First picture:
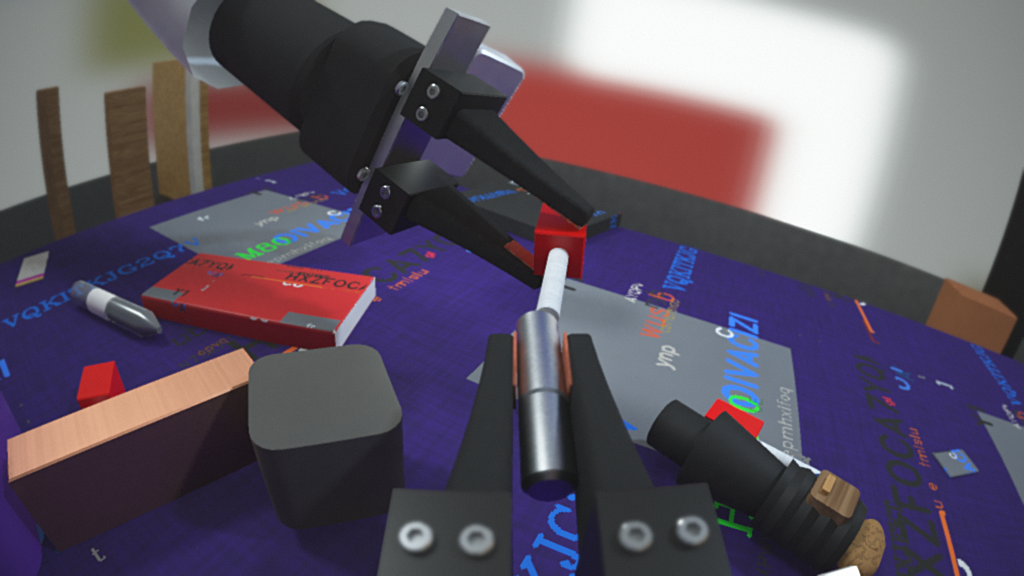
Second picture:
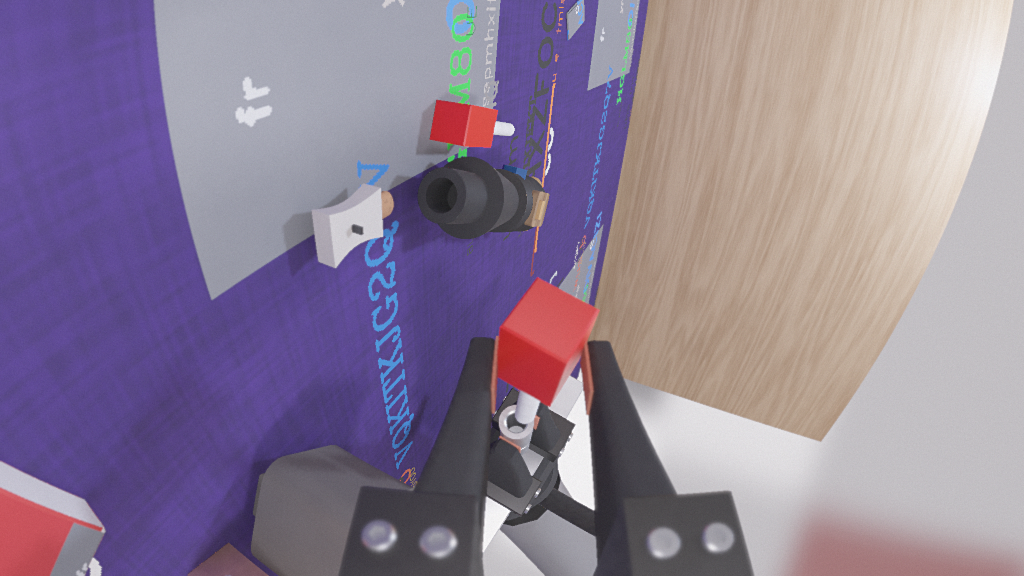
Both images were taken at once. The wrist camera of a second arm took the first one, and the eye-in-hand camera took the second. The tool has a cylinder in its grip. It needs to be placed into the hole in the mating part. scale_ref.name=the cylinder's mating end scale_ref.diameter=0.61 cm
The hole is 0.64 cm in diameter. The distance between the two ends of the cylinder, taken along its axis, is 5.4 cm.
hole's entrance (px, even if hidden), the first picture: (536, 327)
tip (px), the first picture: (547, 316)
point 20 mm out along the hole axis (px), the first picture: (532, 282)
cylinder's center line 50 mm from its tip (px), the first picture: (563, 229)
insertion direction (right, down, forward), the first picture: [0.03, 0.57, -0.82]
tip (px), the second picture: (524, 414)
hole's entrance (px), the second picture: (516, 421)
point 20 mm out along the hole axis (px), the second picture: (516, 408)
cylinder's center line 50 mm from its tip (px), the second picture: (548, 327)
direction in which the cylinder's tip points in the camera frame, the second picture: [-0.09, 0.59, 0.80]
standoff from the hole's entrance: 2.9 mm
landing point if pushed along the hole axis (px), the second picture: (524, 416)
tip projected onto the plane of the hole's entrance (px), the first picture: (548, 323)
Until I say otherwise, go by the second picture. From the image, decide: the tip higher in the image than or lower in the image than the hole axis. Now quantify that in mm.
higher, 1.8 mm
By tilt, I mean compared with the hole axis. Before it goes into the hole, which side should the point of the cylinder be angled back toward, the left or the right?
It should be angled back toward the right.
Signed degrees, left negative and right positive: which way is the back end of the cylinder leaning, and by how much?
+5°
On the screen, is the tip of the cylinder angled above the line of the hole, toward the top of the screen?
No
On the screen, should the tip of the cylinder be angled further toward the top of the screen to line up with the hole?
Yes
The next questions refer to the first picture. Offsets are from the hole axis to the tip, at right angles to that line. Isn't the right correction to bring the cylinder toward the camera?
No
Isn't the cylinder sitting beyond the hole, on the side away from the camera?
No
